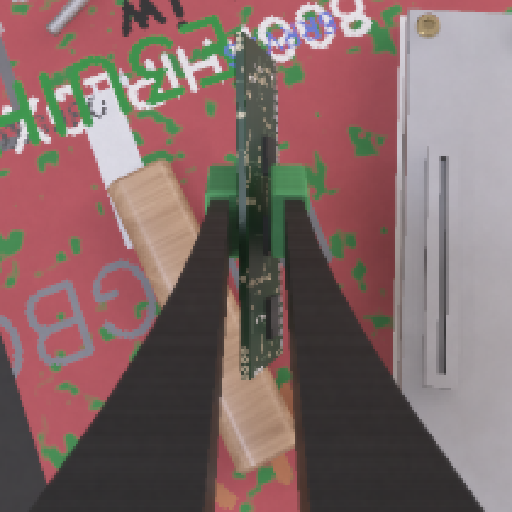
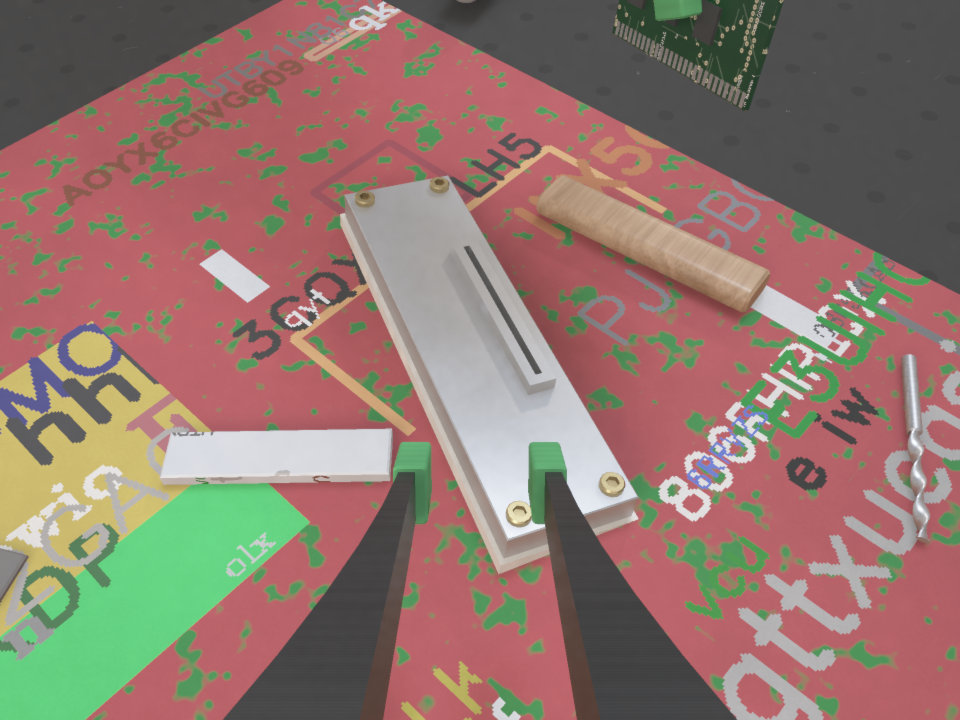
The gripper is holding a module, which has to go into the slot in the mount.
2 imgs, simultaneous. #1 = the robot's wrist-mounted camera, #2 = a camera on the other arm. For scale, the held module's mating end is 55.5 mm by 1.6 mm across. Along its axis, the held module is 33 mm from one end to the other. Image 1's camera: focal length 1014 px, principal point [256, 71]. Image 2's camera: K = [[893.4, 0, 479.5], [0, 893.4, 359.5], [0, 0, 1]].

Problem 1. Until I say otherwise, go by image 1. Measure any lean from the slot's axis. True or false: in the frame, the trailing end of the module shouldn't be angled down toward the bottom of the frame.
True

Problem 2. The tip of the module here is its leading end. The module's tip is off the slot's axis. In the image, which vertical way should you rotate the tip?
Down

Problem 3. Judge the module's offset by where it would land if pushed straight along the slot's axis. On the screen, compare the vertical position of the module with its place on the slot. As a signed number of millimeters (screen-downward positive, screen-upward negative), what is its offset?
-1.2 mm

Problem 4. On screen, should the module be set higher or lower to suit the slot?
lower

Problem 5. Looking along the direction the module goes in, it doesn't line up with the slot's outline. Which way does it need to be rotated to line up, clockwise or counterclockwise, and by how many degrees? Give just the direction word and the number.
clockwise 3.7

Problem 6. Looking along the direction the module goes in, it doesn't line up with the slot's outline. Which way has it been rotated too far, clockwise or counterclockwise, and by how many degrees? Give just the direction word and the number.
counterclockwise 3.7

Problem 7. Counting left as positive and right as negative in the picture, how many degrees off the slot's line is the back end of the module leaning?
8.2°

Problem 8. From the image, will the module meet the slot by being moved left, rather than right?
No

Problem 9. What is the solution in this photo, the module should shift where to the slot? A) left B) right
B

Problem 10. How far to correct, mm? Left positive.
-41.3 mm
